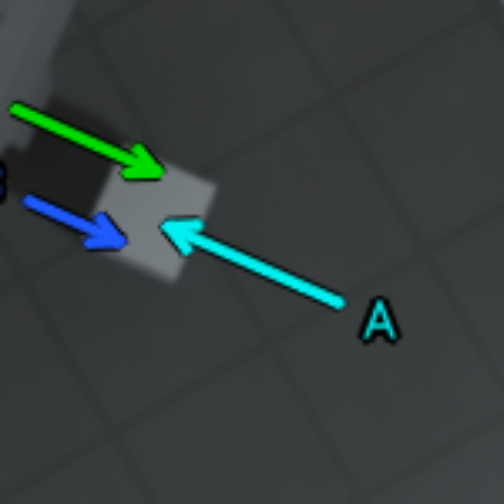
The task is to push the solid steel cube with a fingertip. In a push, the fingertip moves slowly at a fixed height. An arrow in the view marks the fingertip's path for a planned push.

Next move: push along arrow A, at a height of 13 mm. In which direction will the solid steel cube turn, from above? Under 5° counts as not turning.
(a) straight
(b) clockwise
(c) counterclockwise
a
